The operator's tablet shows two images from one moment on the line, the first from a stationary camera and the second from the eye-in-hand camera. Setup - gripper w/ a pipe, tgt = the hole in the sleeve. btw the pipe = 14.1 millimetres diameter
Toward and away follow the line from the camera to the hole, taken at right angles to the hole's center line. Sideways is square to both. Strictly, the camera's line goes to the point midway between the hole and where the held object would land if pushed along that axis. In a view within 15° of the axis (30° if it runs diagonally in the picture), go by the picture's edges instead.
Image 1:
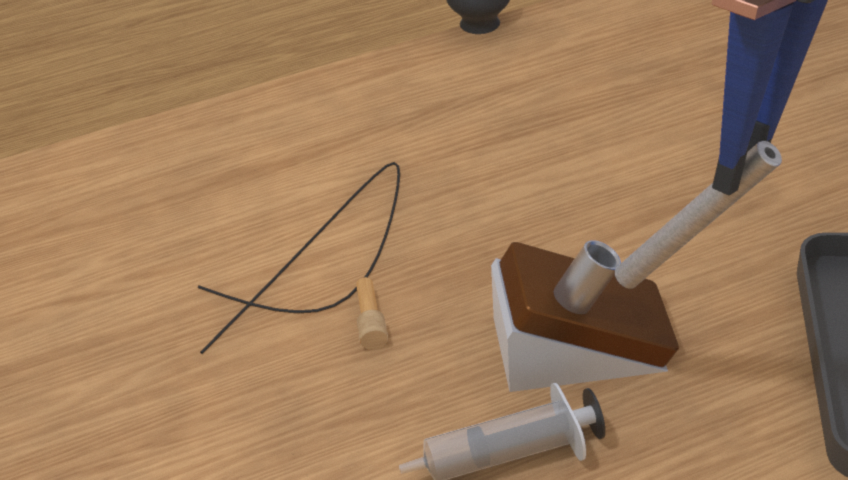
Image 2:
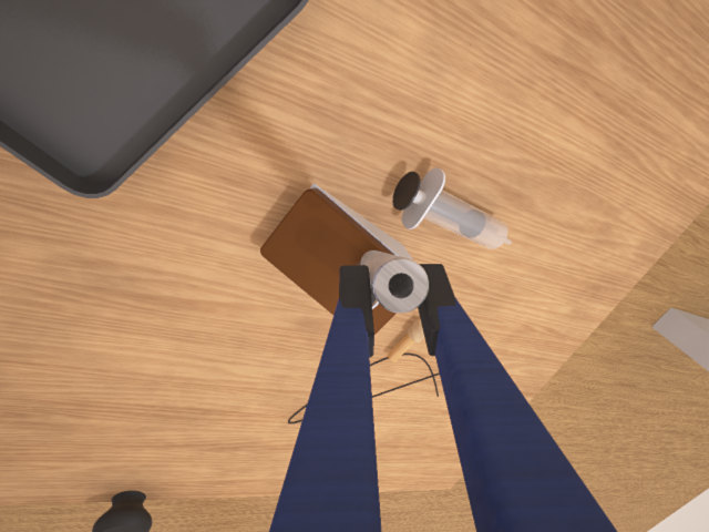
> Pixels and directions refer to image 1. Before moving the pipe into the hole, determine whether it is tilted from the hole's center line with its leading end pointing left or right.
left

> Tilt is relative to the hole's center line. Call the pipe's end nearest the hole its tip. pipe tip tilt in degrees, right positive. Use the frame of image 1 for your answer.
-10

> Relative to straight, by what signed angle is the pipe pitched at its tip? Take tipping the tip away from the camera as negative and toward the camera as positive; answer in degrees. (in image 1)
-12°

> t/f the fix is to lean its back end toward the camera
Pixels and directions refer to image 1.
false

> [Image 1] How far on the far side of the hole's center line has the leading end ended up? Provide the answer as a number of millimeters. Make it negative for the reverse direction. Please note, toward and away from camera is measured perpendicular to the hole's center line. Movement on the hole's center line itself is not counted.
-11.6

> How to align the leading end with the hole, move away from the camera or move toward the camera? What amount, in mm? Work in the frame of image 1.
11.6 mm away
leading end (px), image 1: (626, 276)
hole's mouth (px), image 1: (603, 254)
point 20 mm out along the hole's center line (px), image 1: (621, 227)
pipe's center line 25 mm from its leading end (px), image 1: (654, 252)
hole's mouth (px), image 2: (362, 293)
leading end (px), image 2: (373, 263)
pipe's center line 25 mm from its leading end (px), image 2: (376, 265)
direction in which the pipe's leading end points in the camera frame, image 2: [-0.01, -0.06, 1.00]
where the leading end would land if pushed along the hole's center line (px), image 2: (374, 261)
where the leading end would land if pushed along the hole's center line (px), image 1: (622, 281)
